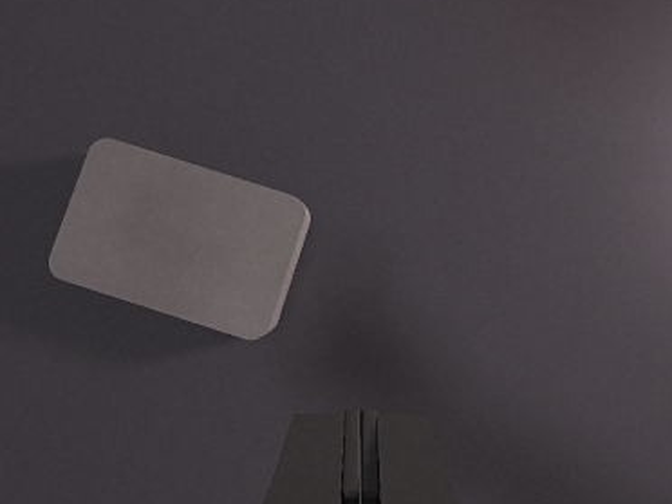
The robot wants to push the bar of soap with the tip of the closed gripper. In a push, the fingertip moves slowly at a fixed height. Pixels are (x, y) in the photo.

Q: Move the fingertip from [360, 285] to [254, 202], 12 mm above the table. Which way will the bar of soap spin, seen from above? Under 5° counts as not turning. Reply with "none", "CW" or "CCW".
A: CCW
